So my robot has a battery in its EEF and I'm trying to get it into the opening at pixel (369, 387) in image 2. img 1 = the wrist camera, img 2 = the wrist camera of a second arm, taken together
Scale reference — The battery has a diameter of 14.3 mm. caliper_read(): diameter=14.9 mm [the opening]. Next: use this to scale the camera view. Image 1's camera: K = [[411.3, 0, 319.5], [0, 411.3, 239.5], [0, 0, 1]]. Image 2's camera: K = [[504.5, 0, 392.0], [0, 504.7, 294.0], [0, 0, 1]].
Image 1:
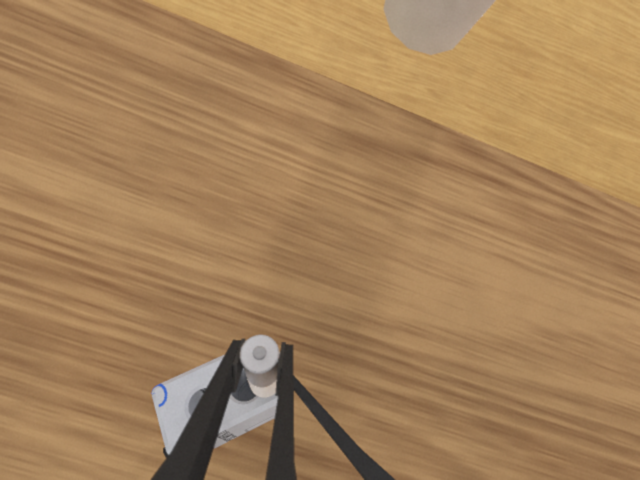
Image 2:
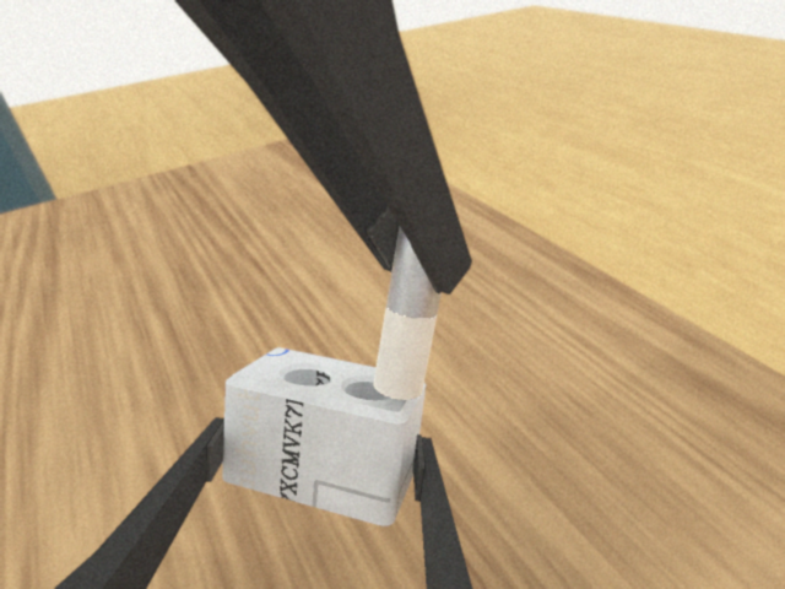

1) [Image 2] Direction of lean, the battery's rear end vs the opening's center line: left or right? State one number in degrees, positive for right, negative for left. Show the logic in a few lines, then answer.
Tip at [397, 388]
30 mm back along its center line: [415, 290]
If it were straight, that would be at [409, 288]
The difference has a component of 5.4 px right
At about 3.63 px/mm, that's 5.4 / 3.63 = 1.5 mm
Its rear end leans asin(1.5 / 30) = 3° that way, so its tip points left
=> 3

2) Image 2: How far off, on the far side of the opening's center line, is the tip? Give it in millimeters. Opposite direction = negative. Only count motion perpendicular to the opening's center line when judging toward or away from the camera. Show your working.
Image 2: tip at [397, 388], opening at [369, 387]
Image 1: tip at [265, 381], opening at [244, 384]
Let g be the gap along the axis, d the offset away from image 2's camera, and s the offset to the right in image 2
s ≈ 8.2 mm
In image 2 it looks 0.5 mm out along the axis: 0.92 g + 0.4 d - 0.01 s = 0.5
In image 1 it looks -5.0 mm out along the axis: 0.25 g + 0.97 d - 0.02 s = -5.0
Solving: g = 3.2 mm, d = -5.8 mm
=> -5.8

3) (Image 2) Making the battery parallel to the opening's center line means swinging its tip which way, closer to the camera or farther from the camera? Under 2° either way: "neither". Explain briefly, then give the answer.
Tip at [397, 388]
30 mm back along its center line: [415, 290]
If it were straight, that would be at [409, 288]
The difference has a component of 1.1 px closer to the camera
At about 0.78 px/mm, that's 1.1 / 0.78 = 1.4 mm
Its rear end leans asin(1.4 / 30) = 3° that way, so its tip points farther from the camera
=> Closer
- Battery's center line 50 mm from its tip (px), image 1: [259, 353]
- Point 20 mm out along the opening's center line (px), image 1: [237, 375]
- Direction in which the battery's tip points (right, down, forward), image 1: [-0.07, 0.50, 0.86]
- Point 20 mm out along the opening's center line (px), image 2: [376, 324]
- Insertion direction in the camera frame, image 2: [-0.11, 0.97, 0.23]
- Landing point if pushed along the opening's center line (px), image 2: [396, 398]
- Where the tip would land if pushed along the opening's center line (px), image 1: [265, 383]

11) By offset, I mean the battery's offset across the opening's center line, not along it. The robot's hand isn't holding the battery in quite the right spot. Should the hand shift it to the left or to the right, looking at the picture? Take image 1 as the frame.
It should shift it to the left.

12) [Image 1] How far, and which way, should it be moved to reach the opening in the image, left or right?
10.1 mm left

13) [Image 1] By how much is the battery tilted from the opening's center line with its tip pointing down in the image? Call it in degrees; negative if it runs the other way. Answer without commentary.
0
